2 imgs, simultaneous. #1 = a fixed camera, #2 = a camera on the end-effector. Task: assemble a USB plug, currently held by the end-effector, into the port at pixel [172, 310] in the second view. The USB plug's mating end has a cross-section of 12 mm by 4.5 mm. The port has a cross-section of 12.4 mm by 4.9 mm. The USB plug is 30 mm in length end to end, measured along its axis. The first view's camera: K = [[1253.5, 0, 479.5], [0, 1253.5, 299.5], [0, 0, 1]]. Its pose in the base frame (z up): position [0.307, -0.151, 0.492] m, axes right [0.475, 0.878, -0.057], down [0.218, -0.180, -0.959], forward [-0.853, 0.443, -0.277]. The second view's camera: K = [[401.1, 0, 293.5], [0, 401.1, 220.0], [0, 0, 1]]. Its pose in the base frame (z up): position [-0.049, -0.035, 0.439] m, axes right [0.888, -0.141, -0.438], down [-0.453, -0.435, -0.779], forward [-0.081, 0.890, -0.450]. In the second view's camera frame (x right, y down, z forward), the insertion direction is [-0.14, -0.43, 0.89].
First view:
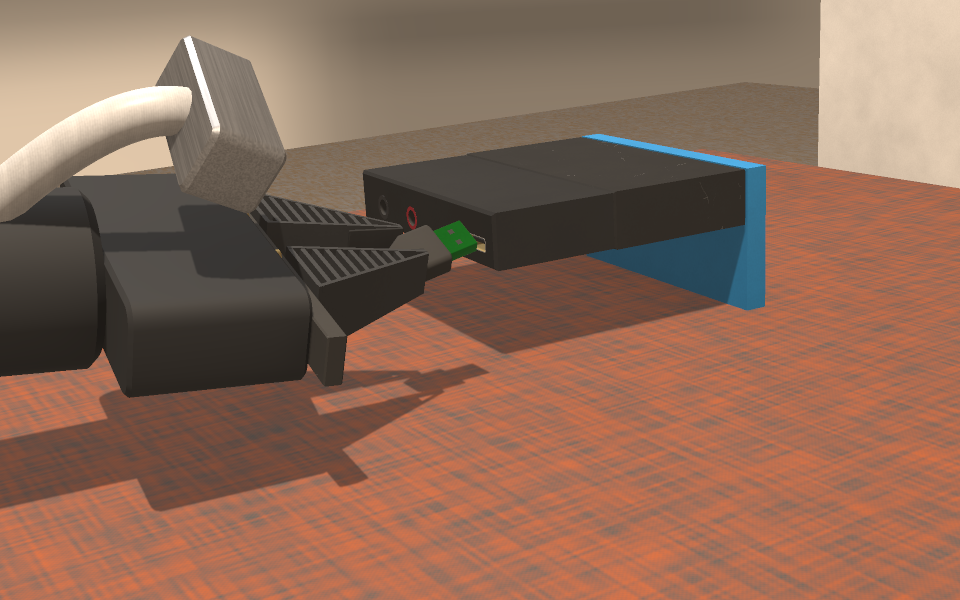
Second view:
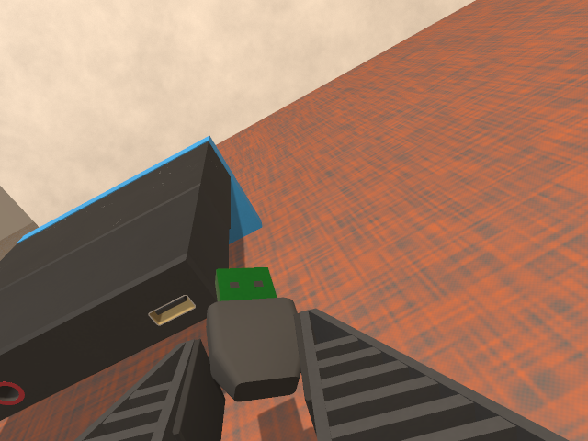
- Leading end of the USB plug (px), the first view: x=468, y=235
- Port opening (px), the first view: x=477, y=242
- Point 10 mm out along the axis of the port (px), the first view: x=453, y=247
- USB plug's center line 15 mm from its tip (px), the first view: x=431, y=250
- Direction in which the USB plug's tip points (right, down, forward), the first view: [0.84, -0.37, 0.41]
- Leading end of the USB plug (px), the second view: x=241, y=274
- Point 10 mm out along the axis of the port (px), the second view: x=167, y=334
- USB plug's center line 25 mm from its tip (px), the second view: x=261, y=366
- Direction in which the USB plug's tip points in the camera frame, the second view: [-0.25, -0.56, 0.79]
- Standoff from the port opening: 18.2 mm
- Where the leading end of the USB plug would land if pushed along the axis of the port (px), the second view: x=240, y=237
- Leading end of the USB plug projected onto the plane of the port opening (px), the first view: x=513, y=227
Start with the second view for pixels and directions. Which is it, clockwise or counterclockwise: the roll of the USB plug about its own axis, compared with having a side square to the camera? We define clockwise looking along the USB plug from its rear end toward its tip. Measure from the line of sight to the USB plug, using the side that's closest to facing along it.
Clockwise
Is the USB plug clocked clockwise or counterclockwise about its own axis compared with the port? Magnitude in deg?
Clockwise, 34.4 degrees
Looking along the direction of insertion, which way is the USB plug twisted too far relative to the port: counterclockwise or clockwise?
clockwise
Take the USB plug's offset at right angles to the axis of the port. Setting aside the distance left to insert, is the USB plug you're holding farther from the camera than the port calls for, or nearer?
Nearer
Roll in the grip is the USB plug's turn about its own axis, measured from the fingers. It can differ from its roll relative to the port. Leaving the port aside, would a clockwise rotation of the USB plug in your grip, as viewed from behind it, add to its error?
Yes
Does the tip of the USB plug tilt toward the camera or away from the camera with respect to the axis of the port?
Toward
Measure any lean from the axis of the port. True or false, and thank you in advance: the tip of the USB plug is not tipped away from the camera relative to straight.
True
